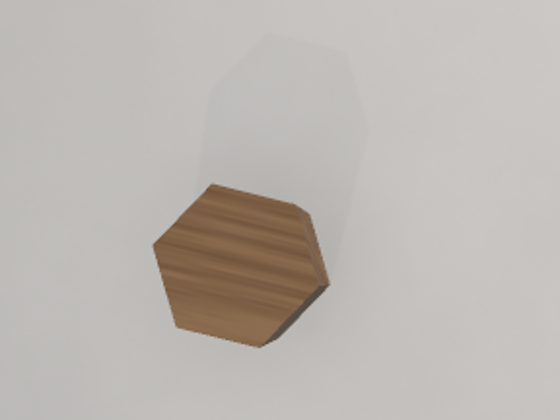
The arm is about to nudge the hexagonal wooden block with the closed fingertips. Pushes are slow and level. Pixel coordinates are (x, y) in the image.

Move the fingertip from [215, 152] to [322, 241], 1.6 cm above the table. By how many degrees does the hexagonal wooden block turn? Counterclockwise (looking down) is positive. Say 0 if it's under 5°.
-43
